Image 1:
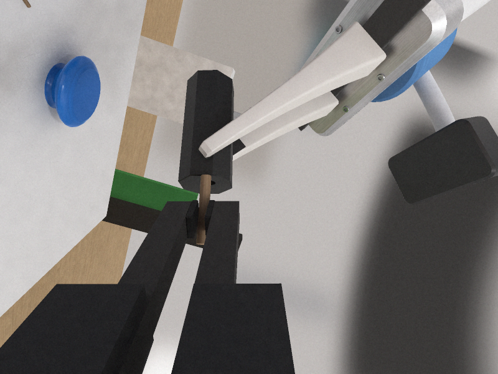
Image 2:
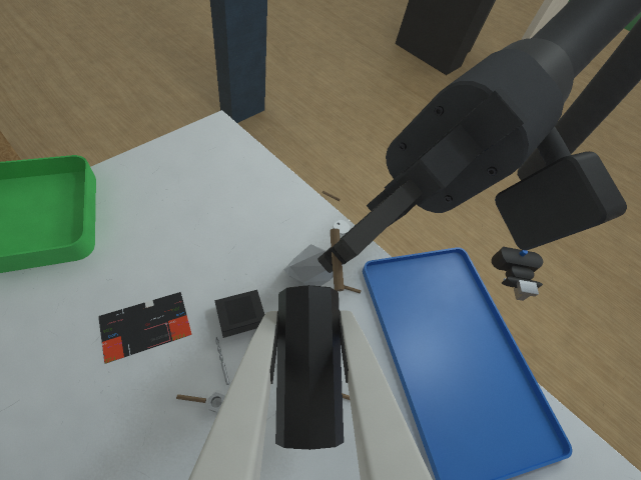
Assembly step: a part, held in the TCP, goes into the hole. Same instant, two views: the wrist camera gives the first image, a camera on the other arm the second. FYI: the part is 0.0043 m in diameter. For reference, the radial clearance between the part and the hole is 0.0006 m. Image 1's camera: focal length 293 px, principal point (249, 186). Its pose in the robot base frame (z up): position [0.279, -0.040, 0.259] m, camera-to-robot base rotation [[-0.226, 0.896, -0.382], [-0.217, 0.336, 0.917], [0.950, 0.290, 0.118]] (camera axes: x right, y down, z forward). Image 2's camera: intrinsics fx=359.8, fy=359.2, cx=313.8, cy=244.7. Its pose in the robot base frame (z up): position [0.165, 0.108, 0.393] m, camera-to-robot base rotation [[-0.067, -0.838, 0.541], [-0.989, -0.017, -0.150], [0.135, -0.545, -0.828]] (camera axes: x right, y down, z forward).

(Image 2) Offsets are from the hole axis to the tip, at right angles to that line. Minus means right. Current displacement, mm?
-9.3 mm
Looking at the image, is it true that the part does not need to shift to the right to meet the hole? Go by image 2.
Yes
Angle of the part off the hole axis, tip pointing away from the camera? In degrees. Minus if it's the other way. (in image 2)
0
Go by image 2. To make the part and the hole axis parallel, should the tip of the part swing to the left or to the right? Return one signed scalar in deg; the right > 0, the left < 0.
-2
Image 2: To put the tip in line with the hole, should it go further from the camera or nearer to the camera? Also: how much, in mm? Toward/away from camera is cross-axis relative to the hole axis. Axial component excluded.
4.1 mm nearer
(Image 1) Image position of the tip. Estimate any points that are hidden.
(206, 176)
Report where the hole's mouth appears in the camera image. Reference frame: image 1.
(209, 182)
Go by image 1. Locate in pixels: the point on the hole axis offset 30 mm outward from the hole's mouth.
(206, 250)
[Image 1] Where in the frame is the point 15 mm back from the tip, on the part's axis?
(203, 211)
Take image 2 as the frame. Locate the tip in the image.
(339, 290)
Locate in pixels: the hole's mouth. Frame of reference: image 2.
(317, 291)
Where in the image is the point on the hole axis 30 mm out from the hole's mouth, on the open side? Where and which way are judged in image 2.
(316, 225)
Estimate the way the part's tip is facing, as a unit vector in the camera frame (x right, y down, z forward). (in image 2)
[0.05, 0.94, -0.34]
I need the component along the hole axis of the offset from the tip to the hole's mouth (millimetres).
1.2
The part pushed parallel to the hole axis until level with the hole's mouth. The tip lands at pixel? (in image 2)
(339, 293)
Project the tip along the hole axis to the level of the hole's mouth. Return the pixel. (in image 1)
(206, 173)
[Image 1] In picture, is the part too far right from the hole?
No
